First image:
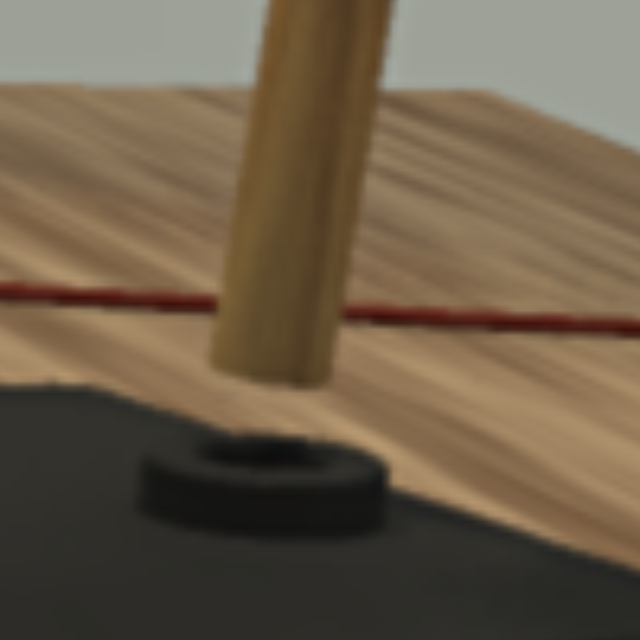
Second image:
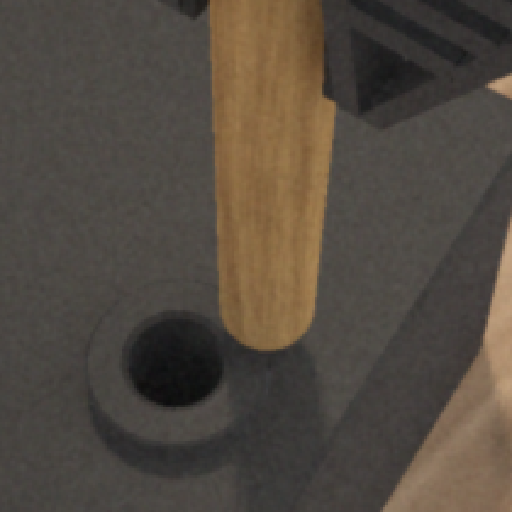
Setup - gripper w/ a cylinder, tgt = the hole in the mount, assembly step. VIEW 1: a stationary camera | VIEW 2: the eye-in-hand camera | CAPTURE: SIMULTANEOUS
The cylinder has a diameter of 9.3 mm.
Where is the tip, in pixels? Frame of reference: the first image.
(268, 374)
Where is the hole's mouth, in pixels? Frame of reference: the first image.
(265, 455)
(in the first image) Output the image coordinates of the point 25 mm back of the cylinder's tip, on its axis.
(323, 50)
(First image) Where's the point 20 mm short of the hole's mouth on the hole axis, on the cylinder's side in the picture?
(286, 189)
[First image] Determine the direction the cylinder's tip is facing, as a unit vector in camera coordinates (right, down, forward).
[-0.18, 0.98, 0.13]
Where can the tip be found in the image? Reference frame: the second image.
(267, 305)
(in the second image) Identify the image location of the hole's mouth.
(176, 359)
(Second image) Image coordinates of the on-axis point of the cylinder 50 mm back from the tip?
(276, 55)
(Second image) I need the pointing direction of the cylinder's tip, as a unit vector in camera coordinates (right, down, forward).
[-0.02, 0.37, 0.93]
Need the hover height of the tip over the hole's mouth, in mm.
4.2 mm
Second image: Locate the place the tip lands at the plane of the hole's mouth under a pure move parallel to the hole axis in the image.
(267, 323)
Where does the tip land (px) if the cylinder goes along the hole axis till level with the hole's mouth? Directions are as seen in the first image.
(264, 429)
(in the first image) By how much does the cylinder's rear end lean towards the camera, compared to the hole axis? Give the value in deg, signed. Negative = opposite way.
0
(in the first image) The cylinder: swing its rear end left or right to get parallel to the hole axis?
Left
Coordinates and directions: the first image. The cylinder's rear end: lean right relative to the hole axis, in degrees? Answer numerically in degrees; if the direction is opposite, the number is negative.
5
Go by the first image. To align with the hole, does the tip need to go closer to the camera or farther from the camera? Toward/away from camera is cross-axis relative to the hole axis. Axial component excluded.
Closer
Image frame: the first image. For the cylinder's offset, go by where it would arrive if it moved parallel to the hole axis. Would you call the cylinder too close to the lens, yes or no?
No
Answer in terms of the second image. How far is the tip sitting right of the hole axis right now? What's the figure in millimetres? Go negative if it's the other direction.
9.6
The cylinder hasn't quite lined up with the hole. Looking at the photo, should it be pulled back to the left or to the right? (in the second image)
It should be pulled back to the left.
